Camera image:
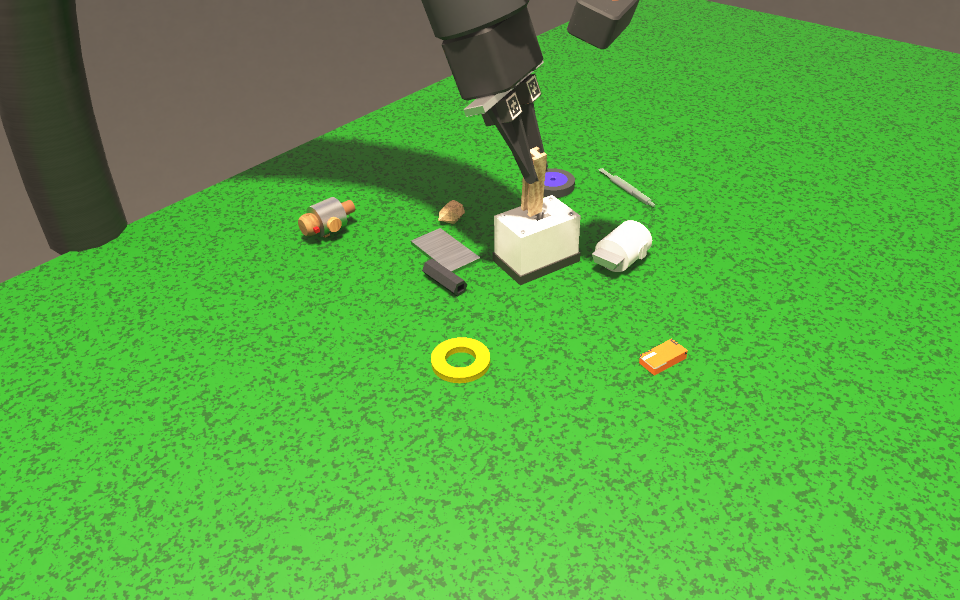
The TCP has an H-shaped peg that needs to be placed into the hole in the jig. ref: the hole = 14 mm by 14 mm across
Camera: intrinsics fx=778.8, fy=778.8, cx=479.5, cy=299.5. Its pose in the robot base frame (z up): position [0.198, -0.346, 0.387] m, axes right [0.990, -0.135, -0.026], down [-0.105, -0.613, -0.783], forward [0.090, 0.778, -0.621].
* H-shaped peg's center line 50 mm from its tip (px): [535, 160]
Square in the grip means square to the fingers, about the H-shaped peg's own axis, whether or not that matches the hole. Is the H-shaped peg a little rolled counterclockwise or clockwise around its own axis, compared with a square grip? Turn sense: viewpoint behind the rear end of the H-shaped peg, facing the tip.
Clockwise
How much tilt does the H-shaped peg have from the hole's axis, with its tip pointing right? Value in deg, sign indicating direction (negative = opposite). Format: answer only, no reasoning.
-3
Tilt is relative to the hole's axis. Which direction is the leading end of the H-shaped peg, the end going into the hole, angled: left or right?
left
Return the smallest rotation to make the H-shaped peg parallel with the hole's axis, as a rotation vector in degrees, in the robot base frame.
[-9, -1, 0]
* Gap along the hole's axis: 3.8 mm
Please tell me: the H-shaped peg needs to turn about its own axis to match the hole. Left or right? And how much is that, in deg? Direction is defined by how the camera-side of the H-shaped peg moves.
Hard to tell from this view: somewhere between 15 deg left and 15 deg right. I'd look again from closer, or from another side.
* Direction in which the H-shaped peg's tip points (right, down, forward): [-0.01, 0.68, 0.73]
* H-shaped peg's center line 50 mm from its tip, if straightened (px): [532, 155]
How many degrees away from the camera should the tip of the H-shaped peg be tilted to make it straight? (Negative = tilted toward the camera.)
-8°
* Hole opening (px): [539, 214]
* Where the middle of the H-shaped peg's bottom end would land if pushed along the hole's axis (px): [531, 214]
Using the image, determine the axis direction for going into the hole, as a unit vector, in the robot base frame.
[0.00, 0.00, -1.00]
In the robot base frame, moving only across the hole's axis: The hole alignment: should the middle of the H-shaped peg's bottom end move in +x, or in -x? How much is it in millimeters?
+x, 6.7 mm
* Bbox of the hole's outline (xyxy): [528, 208, 550, 220]
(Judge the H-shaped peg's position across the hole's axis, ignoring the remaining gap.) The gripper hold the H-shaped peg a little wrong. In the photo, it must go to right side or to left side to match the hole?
Right side
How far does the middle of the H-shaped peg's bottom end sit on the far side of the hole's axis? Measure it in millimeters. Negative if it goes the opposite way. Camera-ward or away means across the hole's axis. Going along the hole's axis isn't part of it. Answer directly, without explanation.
-1.3
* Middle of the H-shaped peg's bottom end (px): [531, 210]
